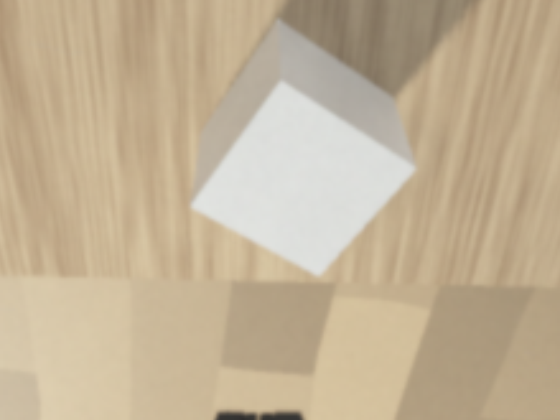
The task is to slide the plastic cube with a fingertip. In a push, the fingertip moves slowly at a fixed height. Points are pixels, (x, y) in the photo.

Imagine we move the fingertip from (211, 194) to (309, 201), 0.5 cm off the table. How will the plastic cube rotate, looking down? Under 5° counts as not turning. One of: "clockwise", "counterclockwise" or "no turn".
counterclockwise
